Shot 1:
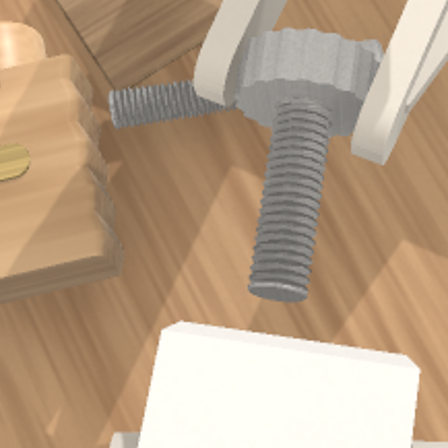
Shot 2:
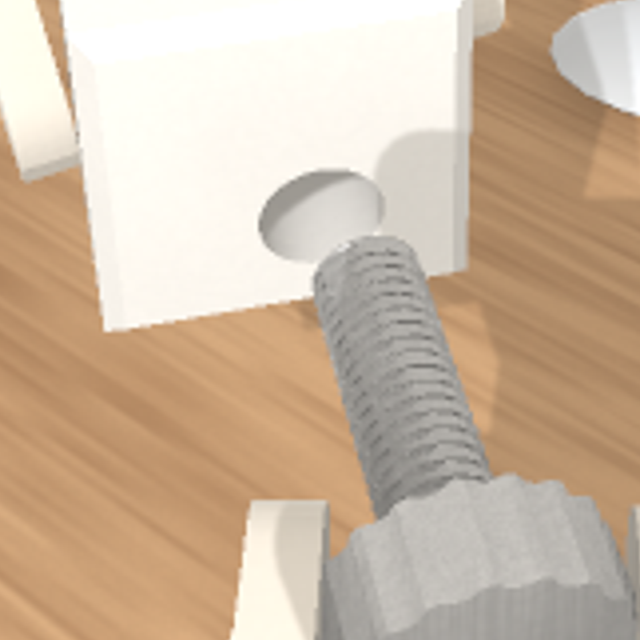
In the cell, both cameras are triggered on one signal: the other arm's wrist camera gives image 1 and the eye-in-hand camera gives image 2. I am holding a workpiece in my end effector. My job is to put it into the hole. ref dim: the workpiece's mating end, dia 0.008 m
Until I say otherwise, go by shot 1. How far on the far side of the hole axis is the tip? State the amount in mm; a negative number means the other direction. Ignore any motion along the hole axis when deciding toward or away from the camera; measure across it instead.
-2.1

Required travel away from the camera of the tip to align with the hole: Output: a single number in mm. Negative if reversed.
2.1

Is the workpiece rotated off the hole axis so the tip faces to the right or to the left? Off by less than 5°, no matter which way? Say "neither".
neither
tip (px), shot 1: (277, 294)
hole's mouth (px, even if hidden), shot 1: (279, 364)
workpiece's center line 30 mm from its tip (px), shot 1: (308, 81)
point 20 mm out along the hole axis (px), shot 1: (304, 214)
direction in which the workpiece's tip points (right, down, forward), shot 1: [-0.15, 0.93, -0.34]
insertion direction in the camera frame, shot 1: [-0.17, 0.93, -0.34]
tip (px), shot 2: (364, 273)
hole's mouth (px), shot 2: (321, 216)
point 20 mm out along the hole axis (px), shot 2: (379, 429)
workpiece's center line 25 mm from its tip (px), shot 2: (457, 570)
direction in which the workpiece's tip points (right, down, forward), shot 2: [-0.25, -0.59, 0.77]
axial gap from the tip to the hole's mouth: 8.3 mm
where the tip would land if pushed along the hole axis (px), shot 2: (341, 191)
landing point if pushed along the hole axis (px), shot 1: (266, 358)

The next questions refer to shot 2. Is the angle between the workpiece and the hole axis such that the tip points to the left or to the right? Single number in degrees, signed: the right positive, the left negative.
-1
